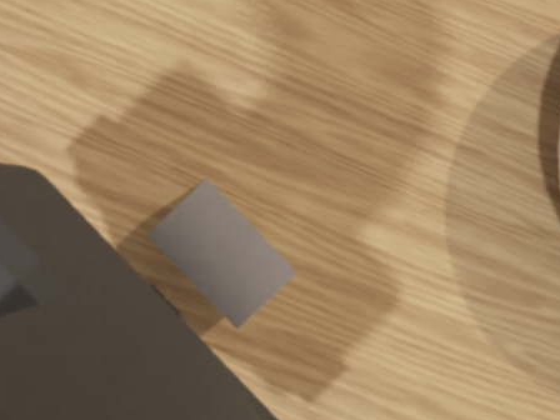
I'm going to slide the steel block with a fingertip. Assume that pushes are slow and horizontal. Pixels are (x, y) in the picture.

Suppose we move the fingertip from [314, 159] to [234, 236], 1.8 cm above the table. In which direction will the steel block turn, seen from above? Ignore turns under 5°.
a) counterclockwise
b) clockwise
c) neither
c
